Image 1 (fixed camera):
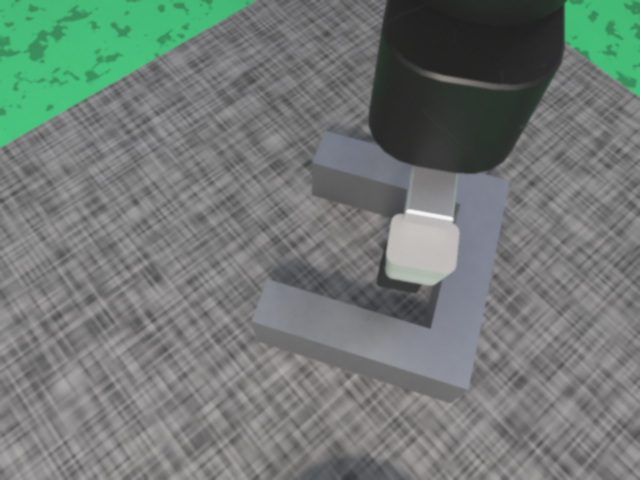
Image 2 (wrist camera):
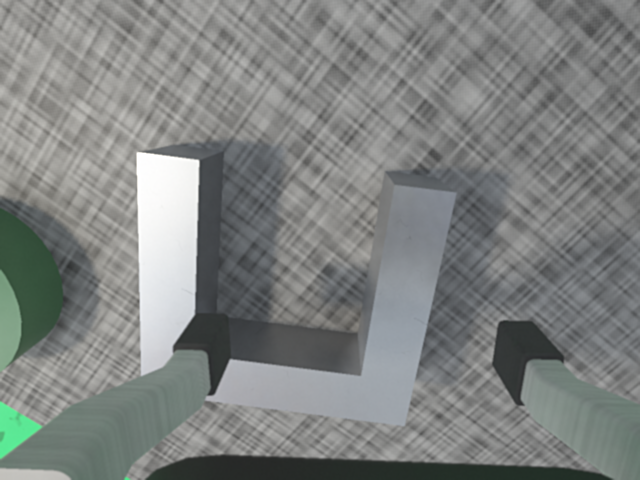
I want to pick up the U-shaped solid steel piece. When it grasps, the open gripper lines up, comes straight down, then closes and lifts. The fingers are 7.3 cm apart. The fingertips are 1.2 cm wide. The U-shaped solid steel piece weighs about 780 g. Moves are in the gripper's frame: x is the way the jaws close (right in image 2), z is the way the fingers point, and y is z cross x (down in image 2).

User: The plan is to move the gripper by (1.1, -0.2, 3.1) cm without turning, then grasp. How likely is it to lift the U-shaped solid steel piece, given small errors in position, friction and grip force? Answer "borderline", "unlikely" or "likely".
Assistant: borderline

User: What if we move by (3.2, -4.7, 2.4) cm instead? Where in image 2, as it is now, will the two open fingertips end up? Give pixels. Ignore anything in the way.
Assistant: (348, 156) and (599, 158)

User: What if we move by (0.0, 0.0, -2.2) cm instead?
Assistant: (205, 388) and (529, 398)
